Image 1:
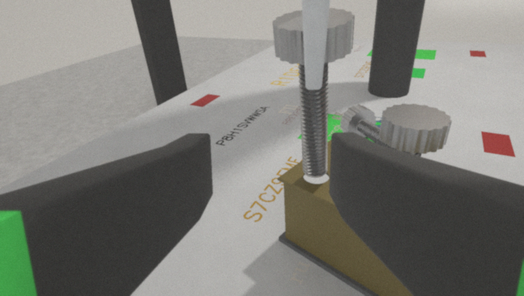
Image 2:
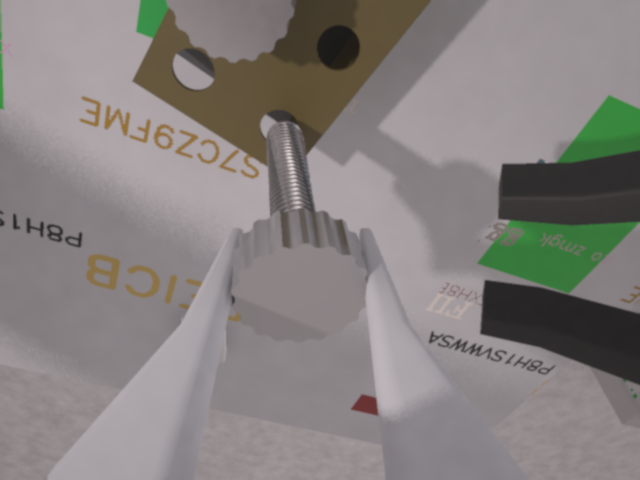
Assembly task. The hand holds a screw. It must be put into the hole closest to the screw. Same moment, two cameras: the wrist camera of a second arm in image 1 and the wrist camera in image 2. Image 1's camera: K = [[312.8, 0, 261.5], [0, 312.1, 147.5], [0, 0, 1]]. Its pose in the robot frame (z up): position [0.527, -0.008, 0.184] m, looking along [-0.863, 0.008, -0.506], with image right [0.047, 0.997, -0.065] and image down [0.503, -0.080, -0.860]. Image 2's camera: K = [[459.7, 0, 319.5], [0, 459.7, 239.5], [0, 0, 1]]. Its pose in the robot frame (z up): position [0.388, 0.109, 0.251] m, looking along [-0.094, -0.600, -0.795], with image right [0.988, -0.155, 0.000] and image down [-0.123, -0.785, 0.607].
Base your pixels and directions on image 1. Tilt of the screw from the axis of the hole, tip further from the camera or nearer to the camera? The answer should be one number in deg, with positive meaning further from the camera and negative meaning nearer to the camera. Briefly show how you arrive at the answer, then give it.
Tip at (314, 170)
50 mm back along its center line: (313, 102)
If it were straight, that would be at (316, 98)
The difference has a component of 3.7 px nearer to the camera
At about 0.67 px/mm, that's 3.7 / 0.67 = 5.5 mm
Its rear end leans asin(5.5 / 50) = 6° that way, so its tip points further from the camera
Answer: 6
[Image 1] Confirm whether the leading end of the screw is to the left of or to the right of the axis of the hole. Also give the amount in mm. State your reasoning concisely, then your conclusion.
Tip at (314, 170), hole at (316, 175)
Gap along the axis ≈ 6.4 mm
Pushed straight in, it lands at (314, 178)
Its miss has a component of 1.5 px to the left
Scale that way ≈ 1.52 px/mm
Offset = 1.5 / 1.52 = 1.0 mm
Answer: 1.0 mm left
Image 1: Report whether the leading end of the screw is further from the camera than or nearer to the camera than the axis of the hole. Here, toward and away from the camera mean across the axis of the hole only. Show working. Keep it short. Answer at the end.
Image 1: tip at (314, 170), hole at (316, 175)
Image 2: tip at (284, 137), hole at (279, 128)
Let g be the gap along the axis, d the offset away from image 1's camera, and s the offset to the right in image 1
s ≈ -1.0 mm
In image 1 it looks 3.6 mm out along the axis: 0.81 g + 0.58 d = 3.6
In image 2 it looks 2.8 mm across the axis (right is positive): -0.99 d - 0.16 s = 2.8
Solving: g = 6.4 mm, d = -2.7 mm
Answer: Nearer
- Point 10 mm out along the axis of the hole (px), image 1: (316, 163)
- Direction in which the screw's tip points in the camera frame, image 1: [0.11, 0.80, 0.59]
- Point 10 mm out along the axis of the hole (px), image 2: (277, 138)
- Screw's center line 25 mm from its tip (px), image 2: (287, 166)
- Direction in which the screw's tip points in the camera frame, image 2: [-0.11, -0.63, 0.77]
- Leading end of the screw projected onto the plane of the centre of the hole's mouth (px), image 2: (285, 131)
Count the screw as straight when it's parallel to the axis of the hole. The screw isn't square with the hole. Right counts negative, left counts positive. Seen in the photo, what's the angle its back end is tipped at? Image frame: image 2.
-7°
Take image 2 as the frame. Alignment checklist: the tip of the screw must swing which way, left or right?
right
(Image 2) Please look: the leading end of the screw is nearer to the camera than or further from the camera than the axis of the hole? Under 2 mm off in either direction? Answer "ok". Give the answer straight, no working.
ok
